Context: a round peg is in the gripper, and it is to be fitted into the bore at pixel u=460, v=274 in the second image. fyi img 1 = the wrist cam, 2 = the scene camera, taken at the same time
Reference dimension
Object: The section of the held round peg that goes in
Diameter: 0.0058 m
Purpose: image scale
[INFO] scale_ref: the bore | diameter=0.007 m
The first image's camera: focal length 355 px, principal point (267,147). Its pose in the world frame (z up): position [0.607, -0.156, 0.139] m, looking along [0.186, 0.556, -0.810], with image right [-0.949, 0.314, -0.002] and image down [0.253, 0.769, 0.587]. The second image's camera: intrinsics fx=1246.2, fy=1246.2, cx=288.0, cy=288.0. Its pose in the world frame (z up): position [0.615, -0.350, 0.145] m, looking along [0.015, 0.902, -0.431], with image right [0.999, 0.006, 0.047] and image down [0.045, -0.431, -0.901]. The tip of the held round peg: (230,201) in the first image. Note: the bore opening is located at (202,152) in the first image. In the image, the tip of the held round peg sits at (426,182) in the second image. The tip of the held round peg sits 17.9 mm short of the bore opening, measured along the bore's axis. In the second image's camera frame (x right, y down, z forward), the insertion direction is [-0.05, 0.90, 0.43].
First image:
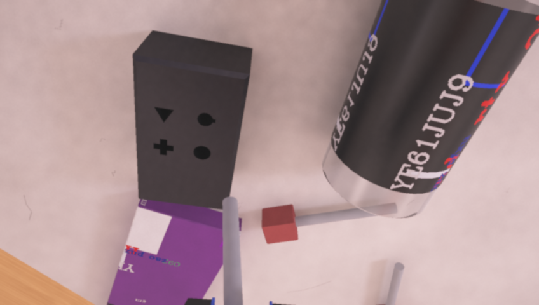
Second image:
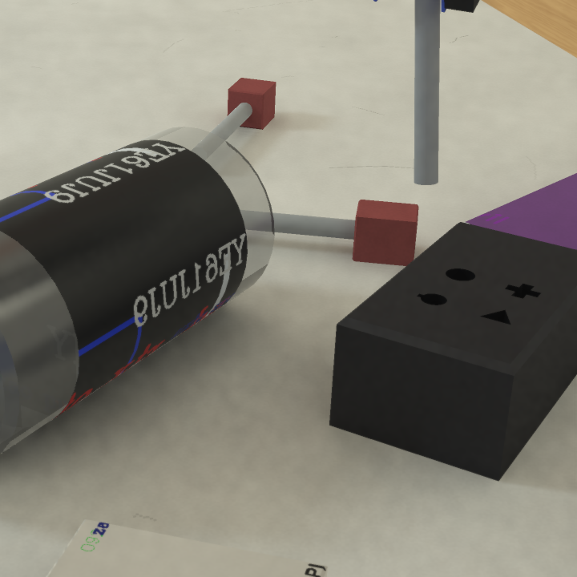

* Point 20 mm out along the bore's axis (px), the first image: (193,186)
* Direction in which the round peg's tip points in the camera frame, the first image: [-0.10, -0.64, 0.76]
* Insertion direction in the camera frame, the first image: [0.00, -0.59, 0.81]
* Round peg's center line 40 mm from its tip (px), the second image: (427,12)
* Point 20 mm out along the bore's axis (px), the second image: (469,195)
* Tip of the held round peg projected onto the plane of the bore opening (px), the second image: (419,250)
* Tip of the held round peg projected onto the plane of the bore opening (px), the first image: (233,171)

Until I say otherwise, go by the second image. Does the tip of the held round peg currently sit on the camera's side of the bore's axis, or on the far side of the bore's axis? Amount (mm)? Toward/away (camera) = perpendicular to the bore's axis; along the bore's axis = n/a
Far side, 12.0 mm

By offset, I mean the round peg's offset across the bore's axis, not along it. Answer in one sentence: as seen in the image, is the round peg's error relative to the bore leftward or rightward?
Its error is leftward.

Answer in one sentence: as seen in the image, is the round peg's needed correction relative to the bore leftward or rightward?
Its needed correction is rightward.

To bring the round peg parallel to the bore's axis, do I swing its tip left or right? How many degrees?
Left, 5 degrees

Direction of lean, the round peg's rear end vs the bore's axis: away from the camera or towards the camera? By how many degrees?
Away, 5 degrees

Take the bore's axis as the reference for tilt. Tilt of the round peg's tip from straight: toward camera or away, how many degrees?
Toward, 5°

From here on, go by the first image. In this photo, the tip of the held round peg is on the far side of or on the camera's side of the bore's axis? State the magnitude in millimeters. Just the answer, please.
Far side, 7.0 mm
